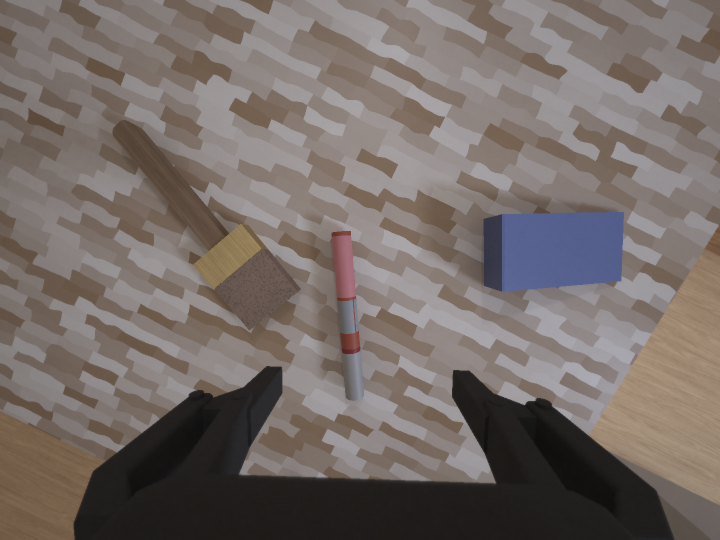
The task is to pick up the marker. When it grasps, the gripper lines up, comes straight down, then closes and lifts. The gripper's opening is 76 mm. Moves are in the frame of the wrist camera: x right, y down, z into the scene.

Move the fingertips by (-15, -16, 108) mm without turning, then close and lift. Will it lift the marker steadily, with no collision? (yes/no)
yes

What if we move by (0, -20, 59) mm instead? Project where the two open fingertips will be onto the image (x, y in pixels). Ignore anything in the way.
(308, 314) and (421, 315)

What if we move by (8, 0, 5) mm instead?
(301, 375) and (464, 379)

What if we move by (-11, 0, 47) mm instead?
(286, 349) and (407, 351)

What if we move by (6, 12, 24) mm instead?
(307, 383) and (447, 386)

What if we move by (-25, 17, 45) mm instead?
(263, 377) and (385, 380)

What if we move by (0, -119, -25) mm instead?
(261, 74) and (477, 72)

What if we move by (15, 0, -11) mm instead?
(310, 391) and (498, 395)

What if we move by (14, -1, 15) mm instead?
(318, 365) and (469, 369)
